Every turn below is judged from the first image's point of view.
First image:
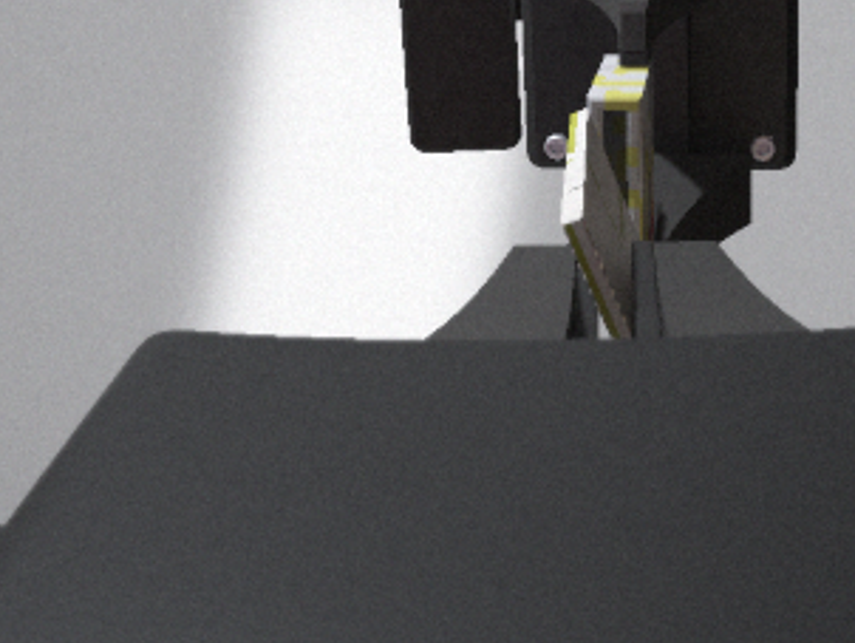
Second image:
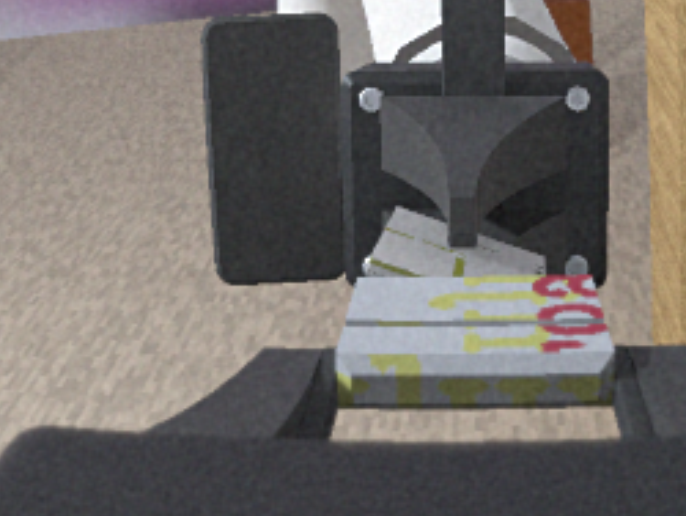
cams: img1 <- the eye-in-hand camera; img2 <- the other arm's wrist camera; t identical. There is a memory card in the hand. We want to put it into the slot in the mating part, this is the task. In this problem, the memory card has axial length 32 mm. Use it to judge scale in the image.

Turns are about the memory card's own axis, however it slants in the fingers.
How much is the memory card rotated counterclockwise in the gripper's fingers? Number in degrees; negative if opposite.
+19.3

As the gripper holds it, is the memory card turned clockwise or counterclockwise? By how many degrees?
19.3° counterclockwise
